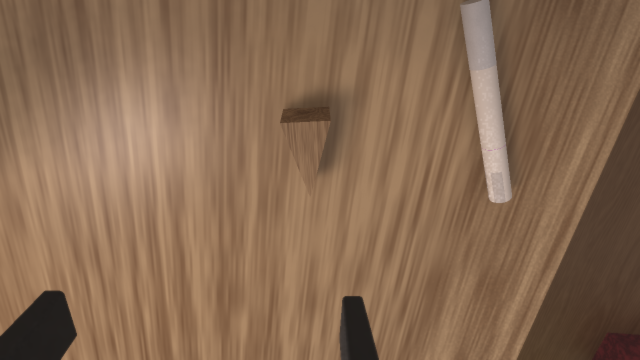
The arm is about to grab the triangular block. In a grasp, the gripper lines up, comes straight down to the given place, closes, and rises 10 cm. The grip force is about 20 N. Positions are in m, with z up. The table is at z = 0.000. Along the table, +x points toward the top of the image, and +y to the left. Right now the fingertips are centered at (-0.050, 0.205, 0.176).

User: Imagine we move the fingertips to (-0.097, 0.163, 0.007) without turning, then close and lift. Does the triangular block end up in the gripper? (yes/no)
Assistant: no

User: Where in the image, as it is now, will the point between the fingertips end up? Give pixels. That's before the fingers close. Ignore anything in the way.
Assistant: (326, 193)

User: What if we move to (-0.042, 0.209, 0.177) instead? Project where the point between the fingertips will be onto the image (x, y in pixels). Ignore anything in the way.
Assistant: (190, 299)

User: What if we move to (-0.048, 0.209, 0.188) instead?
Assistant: (181, 344)
